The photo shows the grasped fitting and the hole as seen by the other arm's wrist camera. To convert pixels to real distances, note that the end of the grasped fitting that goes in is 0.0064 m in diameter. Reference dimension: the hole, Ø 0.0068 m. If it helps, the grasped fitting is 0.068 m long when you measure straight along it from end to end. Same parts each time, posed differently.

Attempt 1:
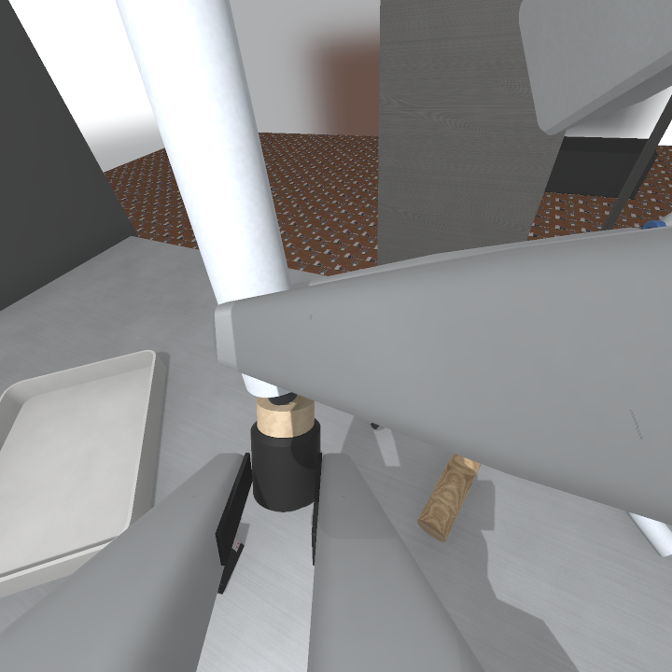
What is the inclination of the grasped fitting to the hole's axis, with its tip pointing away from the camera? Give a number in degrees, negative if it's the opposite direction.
+12.8

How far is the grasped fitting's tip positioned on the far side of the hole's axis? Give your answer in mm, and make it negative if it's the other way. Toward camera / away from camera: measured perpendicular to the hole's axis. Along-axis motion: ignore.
-3

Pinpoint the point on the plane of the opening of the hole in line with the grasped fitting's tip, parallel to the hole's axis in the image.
(283, 404)

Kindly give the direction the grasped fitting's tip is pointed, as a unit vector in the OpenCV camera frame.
[0.14, 0.88, 0.46]

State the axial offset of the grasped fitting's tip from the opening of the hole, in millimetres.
2

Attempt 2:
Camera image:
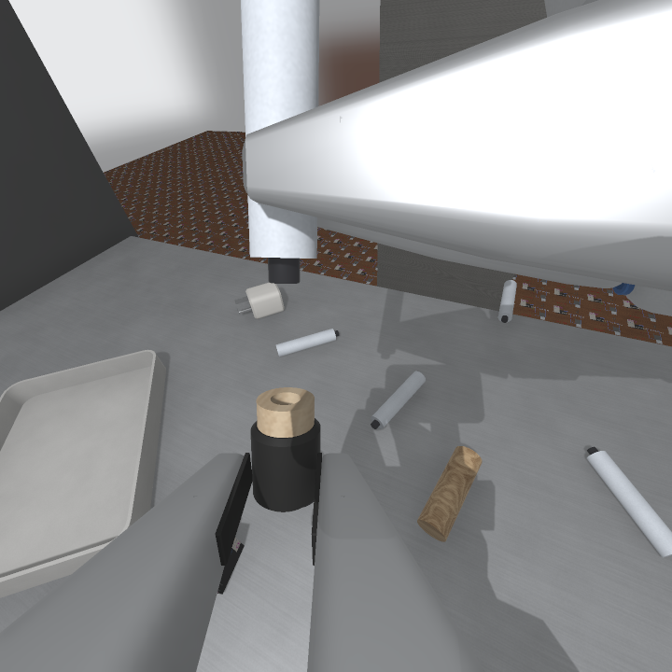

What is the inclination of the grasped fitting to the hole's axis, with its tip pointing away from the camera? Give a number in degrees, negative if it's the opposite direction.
0.0

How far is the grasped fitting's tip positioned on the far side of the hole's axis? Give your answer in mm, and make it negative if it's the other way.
0

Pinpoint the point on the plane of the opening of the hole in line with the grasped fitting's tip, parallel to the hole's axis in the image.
(285, 398)

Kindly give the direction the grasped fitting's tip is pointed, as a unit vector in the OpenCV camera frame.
[-0.02, 0.97, 0.23]

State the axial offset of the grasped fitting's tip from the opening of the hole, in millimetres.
26

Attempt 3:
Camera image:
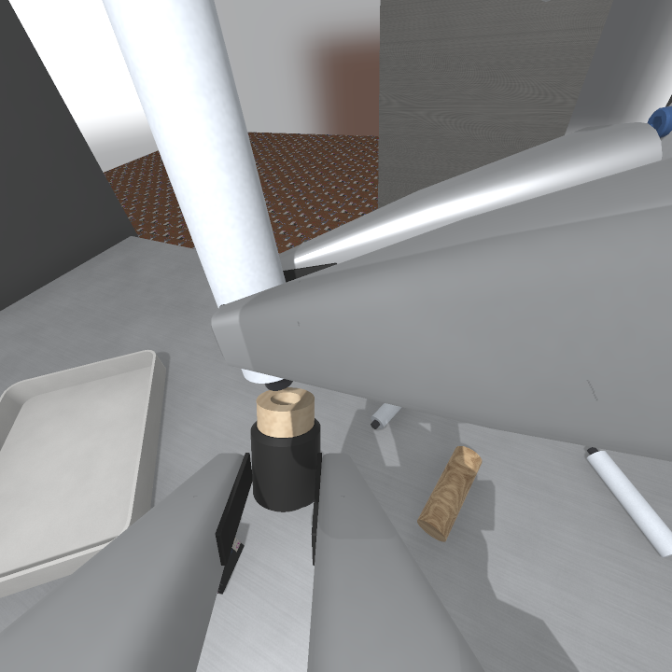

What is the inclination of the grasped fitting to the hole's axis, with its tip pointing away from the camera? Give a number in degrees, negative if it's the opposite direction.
+14.3

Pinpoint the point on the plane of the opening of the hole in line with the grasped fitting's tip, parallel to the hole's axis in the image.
(280, 398)

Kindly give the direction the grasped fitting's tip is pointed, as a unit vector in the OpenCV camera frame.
[0.16, 0.86, 0.49]

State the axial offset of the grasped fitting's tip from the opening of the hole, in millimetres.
4

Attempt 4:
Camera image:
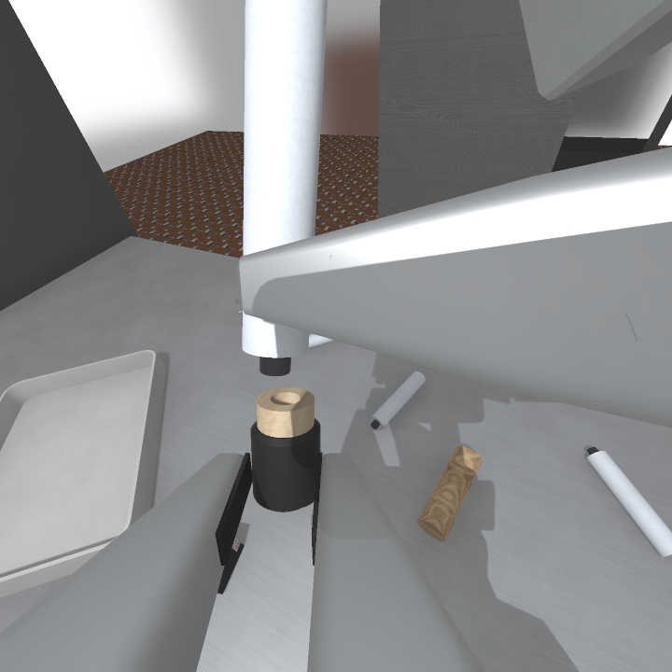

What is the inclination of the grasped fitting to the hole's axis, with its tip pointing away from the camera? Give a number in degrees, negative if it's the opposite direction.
-0.1

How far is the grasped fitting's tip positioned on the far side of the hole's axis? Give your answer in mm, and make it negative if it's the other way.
-3

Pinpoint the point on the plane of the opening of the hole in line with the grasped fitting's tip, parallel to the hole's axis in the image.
(275, 404)

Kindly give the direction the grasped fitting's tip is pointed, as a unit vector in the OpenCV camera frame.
[-0.07, 0.97, 0.22]

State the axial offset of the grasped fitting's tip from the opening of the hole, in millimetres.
8

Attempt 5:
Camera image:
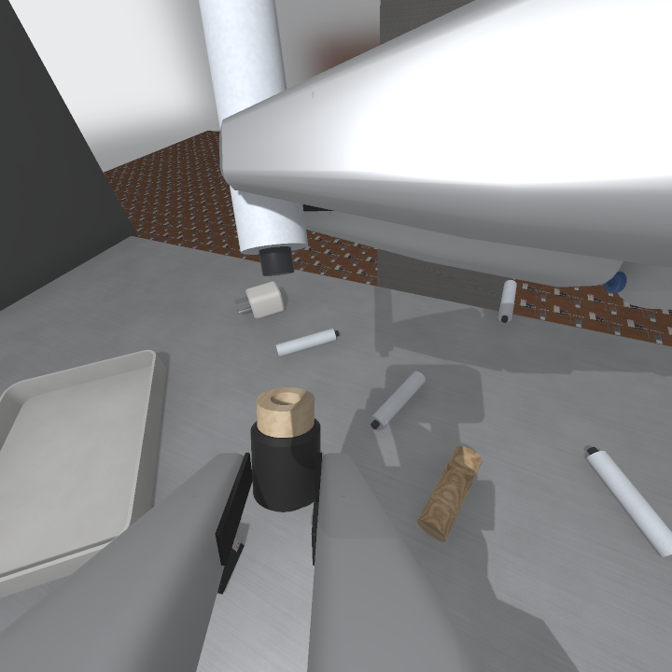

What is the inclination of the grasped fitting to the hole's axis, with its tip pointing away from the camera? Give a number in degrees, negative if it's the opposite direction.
-5.9

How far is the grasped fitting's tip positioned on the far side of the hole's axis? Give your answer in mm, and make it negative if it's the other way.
-1

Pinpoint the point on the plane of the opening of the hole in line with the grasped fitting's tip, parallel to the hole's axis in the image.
(280, 400)

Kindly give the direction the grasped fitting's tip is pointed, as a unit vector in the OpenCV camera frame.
[0.13, 0.98, 0.15]

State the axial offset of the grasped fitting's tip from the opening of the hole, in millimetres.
27

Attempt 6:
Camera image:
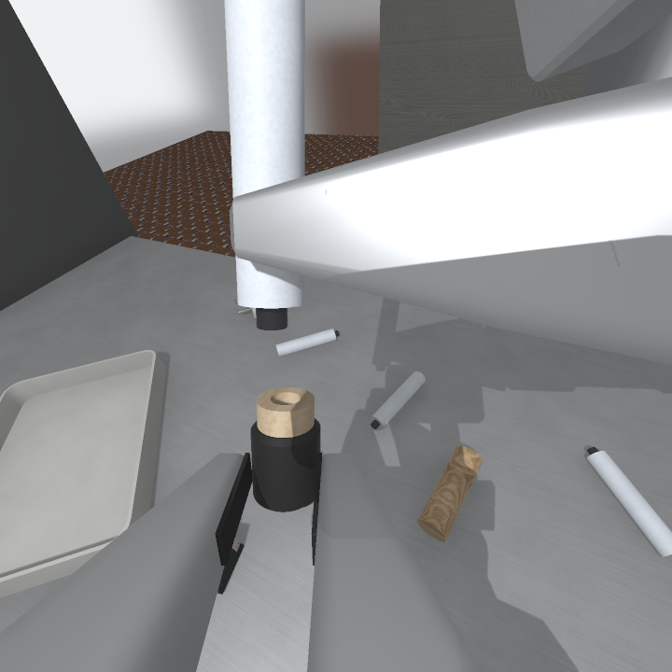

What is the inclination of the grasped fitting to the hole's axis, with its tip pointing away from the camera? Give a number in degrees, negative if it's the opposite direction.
-0.3

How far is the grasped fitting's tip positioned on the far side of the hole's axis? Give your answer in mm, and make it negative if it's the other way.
-1

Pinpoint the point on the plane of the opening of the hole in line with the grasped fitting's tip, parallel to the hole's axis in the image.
(273, 400)

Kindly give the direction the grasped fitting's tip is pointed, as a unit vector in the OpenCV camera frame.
[-0.02, 0.97, 0.23]

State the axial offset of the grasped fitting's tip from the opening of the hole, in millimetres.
16

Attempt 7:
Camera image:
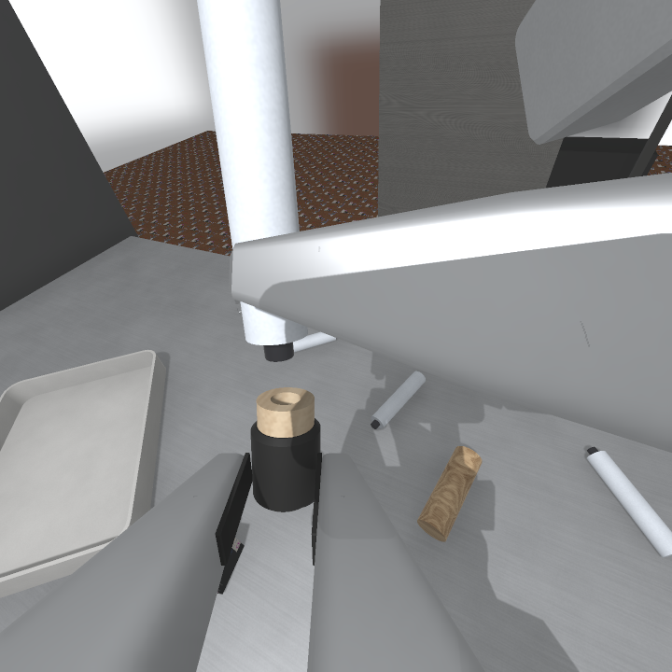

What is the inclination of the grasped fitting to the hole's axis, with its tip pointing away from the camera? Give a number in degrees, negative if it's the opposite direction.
+3.0

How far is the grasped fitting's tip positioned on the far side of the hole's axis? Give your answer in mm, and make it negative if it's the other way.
+1

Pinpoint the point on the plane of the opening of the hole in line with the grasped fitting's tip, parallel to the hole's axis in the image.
(280, 396)

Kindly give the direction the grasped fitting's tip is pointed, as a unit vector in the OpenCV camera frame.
[0.06, 0.95, 0.29]

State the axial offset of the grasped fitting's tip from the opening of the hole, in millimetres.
9

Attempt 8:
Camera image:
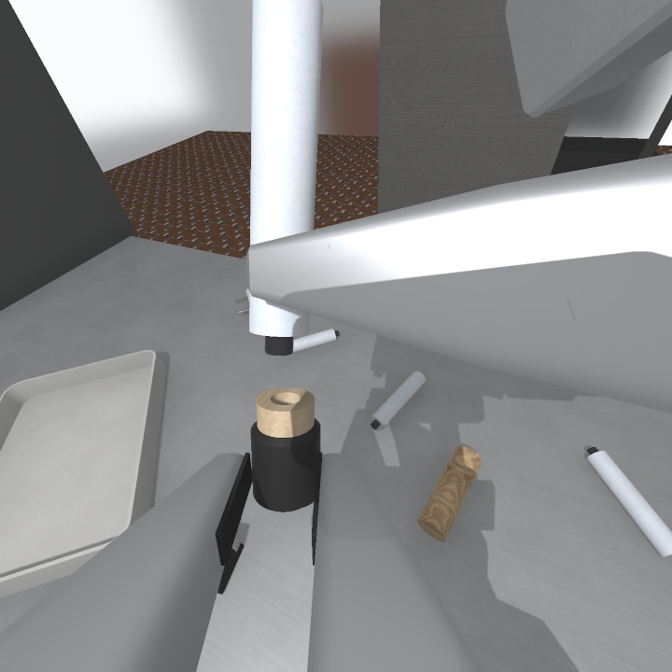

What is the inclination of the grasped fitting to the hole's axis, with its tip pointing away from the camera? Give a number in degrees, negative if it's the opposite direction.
-2.4

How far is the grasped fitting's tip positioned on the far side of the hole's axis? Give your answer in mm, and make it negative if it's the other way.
+4

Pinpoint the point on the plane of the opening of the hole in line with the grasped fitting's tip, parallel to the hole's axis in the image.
(279, 391)

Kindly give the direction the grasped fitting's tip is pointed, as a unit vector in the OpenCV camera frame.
[-0.06, 0.98, 0.18]

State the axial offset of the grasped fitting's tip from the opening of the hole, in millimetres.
9
